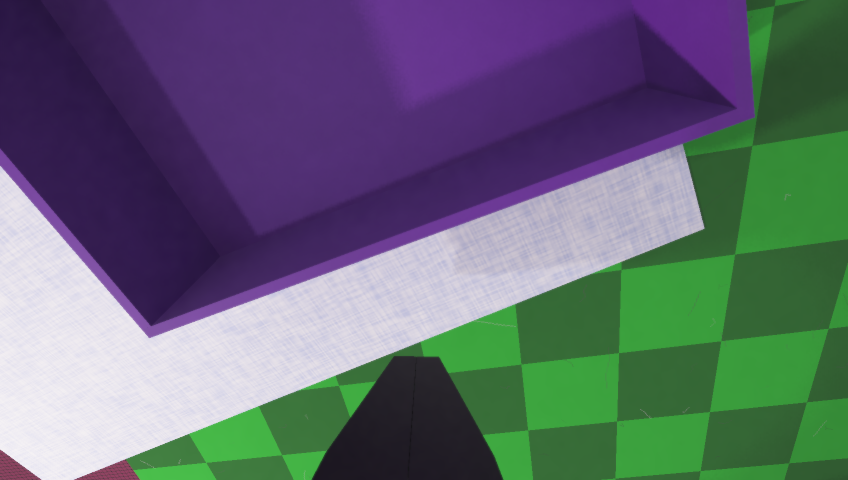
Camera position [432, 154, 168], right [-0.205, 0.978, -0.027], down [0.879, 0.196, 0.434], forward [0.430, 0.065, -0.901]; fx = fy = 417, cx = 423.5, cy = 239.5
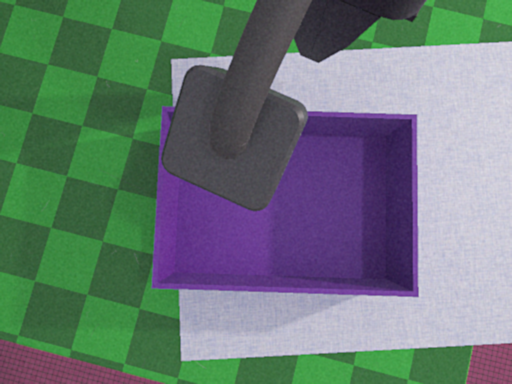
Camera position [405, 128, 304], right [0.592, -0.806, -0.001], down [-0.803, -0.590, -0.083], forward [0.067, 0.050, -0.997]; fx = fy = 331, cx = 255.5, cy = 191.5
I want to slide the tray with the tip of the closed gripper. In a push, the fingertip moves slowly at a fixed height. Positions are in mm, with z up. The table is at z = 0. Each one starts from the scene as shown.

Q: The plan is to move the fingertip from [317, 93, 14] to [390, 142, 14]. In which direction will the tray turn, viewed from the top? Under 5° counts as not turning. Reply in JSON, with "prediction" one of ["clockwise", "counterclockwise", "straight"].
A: {"prediction": "clockwise"}

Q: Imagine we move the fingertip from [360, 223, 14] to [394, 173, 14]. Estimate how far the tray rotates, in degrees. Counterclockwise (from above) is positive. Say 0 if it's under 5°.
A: 0

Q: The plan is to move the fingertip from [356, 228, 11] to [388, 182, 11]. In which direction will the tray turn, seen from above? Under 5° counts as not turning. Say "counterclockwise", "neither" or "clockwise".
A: neither

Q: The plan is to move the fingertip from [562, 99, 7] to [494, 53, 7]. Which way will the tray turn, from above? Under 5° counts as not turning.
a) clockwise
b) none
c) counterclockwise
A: a

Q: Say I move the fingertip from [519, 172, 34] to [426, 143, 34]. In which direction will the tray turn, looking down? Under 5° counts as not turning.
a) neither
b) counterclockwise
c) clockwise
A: b

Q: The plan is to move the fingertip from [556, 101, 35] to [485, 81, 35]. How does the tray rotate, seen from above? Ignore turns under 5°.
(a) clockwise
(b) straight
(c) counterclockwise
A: a

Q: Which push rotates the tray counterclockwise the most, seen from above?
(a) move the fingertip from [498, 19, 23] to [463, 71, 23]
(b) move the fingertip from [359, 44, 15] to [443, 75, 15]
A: (b)
